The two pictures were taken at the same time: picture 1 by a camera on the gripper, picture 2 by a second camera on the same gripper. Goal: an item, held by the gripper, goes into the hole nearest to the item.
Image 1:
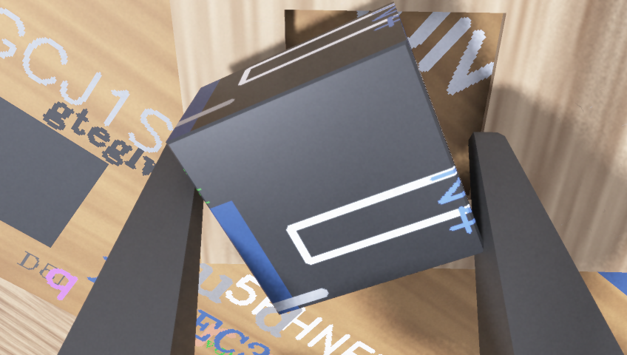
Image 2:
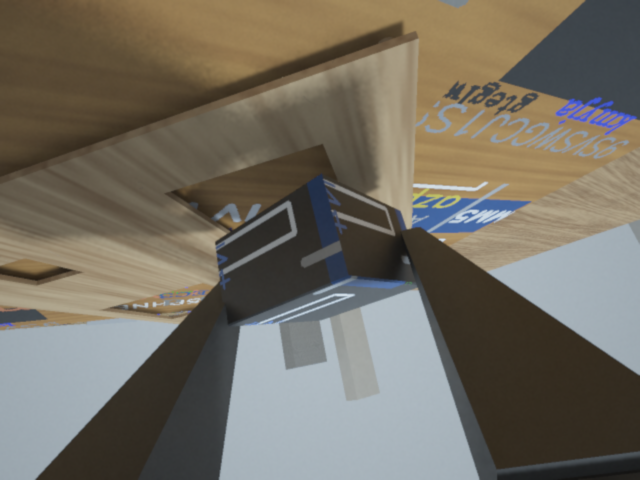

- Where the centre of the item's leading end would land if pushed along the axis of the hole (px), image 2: (305, 192)
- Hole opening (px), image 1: (386, 113)
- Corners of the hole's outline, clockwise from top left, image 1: (284, 9), (506, 13), (470, 199), (287, 196)
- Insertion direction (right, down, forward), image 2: [-0.19, -0.92, 0.34]
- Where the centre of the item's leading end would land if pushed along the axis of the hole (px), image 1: (334, 113)
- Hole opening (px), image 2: (271, 203)
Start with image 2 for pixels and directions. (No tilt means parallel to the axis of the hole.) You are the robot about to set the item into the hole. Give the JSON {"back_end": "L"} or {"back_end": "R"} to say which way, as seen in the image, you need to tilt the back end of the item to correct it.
{"back_end": "L"}
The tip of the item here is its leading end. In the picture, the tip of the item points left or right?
left
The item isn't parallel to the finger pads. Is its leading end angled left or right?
Left
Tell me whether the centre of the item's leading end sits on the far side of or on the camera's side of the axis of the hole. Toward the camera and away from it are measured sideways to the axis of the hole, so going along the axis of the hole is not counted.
Camera's side
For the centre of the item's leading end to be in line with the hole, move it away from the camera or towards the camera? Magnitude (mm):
Away, 3.4 mm
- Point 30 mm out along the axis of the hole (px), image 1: (400, 172)
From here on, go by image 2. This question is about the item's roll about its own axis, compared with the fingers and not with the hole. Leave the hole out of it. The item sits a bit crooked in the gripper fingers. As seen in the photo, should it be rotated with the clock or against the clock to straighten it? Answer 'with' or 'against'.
with
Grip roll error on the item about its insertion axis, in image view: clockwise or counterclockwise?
counterclockwise
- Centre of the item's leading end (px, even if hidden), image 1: (335, 134)
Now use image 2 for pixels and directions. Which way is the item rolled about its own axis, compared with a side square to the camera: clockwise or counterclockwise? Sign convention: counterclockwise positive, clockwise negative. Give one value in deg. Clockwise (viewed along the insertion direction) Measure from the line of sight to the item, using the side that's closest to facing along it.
35
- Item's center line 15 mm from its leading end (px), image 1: (334, 166)
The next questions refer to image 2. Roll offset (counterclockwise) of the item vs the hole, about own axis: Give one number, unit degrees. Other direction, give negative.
25
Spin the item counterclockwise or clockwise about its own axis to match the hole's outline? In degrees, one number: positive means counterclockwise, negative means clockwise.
-25
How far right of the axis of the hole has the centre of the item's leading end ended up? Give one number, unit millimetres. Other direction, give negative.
12.6
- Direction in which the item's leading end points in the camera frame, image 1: [0.05, -0.51, 0.86]
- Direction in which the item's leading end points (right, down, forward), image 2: [-0.22, -0.91, 0.34]
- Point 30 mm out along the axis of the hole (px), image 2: (284, 283)
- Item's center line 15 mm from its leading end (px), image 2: (321, 265)
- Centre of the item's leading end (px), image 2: (311, 224)
